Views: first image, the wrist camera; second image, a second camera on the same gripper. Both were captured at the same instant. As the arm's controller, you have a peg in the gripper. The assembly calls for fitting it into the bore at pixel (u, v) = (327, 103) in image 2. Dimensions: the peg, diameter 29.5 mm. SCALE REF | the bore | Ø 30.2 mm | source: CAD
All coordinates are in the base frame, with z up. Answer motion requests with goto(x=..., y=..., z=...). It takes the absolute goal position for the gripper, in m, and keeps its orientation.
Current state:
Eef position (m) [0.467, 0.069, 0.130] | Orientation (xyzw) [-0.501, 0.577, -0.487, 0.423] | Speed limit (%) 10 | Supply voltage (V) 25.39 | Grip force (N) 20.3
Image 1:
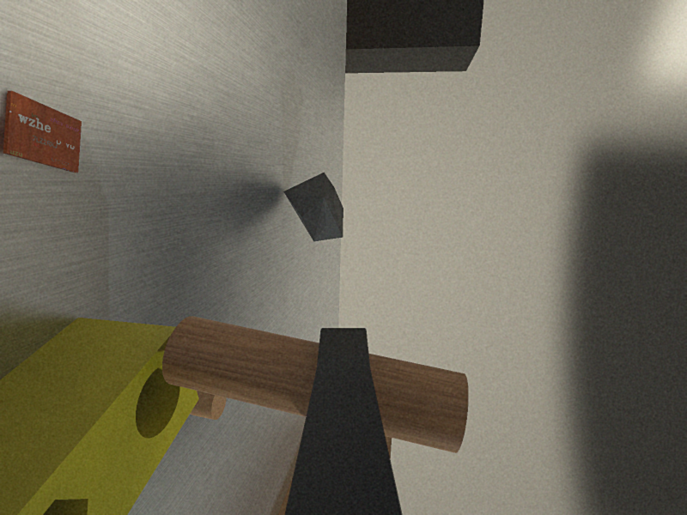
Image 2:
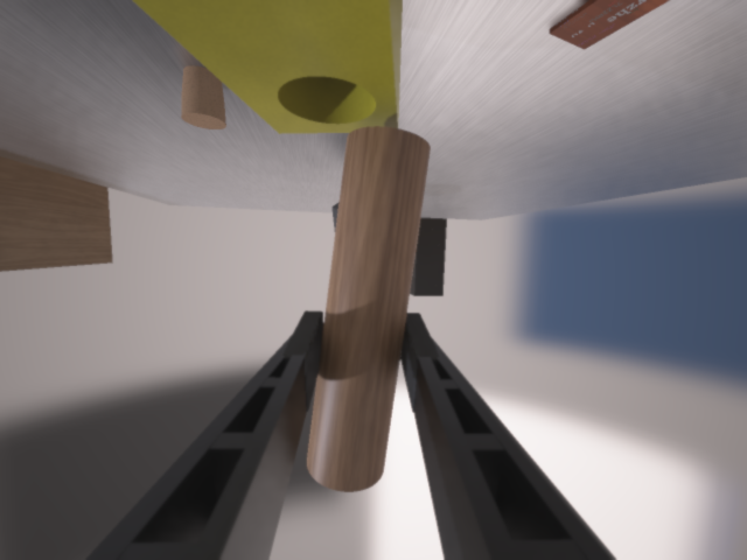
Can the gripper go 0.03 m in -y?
goto(x=0.467, y=0.039, z=0.130)
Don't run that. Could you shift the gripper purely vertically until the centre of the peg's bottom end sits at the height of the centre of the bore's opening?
goto(x=0.467, y=0.069, z=0.121)
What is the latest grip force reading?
20.3 N
